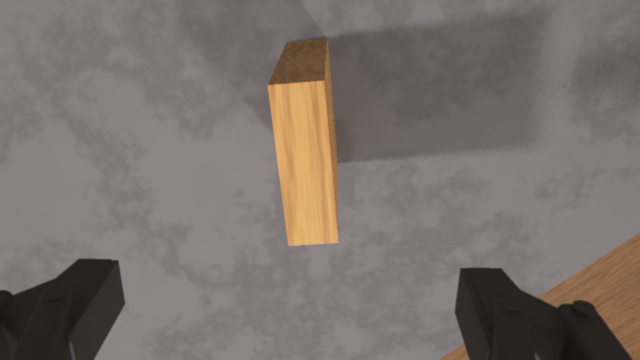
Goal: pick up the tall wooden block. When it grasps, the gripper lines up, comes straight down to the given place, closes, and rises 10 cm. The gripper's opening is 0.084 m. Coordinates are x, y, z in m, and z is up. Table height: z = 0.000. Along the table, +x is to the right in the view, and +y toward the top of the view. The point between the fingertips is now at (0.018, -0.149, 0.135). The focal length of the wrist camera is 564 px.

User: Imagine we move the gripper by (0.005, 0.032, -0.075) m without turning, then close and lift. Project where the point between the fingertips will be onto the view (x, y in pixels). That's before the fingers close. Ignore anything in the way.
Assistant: (317, 84)

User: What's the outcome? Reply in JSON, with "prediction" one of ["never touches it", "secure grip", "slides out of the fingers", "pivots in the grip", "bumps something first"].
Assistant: {"prediction": "secure grip"}

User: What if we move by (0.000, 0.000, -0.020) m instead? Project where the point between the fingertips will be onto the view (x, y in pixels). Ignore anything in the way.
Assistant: (294, 244)

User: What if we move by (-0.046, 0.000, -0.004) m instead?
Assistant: (113, 273)
